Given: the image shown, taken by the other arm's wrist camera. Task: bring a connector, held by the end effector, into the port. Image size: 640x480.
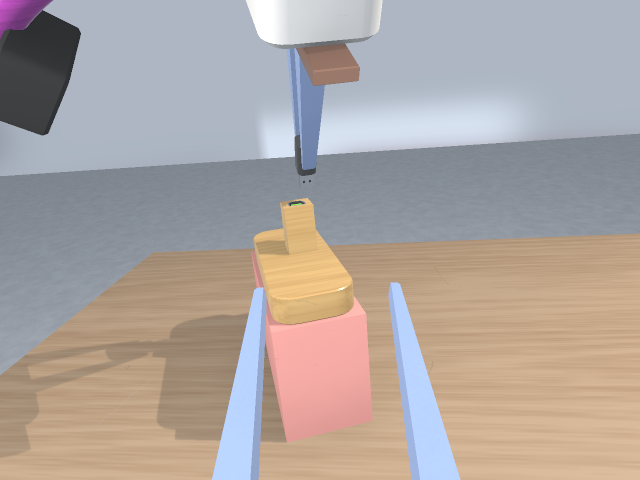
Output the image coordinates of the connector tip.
(305, 184)
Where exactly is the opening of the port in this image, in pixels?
(296, 203)
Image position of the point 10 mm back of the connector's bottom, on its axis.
(305, 171)
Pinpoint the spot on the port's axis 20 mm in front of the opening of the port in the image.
(292, 169)
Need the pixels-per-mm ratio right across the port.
1.7
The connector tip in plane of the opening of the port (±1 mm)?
no
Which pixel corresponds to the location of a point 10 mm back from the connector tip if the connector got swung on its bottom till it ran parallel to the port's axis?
(303, 167)
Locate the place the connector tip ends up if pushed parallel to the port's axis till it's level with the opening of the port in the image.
(307, 201)
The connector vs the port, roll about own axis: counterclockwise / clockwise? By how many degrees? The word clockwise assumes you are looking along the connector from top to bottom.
Can't tell exactly from this view: somewhere between 4° clockwise and 30° counterclockwise. I'd look again from closer, or from another side.
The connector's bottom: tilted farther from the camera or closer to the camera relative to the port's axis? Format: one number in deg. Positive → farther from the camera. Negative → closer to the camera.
29
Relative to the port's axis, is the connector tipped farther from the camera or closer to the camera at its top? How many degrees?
closer, 29°
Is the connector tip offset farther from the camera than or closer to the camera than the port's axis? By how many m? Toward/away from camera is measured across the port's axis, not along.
Can't tell exactly from this view: probably between 0.0010 m closer and 0.0090 m farther. I'd look again from closer, or from another side.
